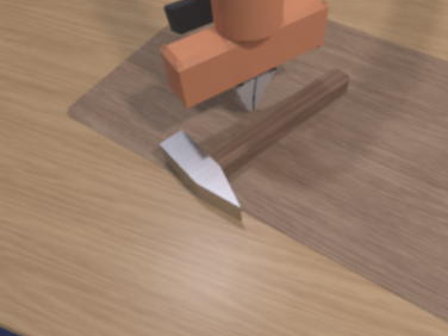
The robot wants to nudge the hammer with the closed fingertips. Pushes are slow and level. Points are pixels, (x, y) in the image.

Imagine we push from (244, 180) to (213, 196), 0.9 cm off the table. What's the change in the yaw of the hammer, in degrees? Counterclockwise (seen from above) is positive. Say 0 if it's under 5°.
-25
